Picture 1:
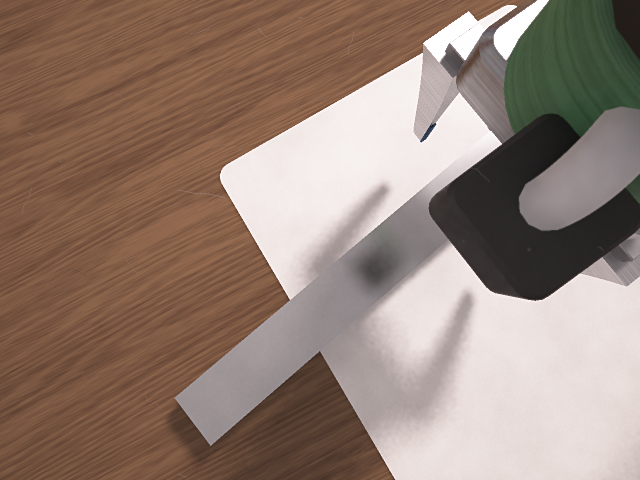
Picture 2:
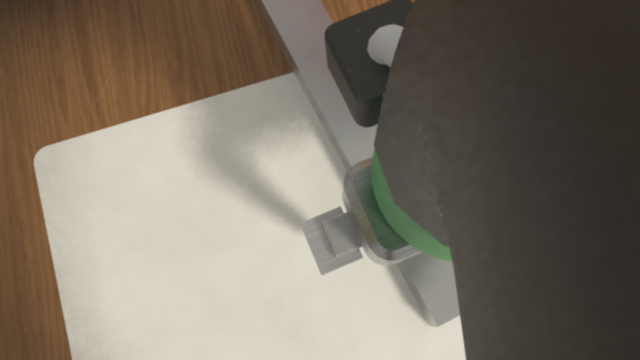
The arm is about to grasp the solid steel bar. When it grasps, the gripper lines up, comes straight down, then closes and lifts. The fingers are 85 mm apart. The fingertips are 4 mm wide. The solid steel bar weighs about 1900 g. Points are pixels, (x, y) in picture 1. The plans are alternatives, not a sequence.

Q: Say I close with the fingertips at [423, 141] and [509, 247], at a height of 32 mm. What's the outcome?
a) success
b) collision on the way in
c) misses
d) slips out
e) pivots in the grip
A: c

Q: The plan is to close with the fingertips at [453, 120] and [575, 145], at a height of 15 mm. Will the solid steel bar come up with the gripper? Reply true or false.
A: false
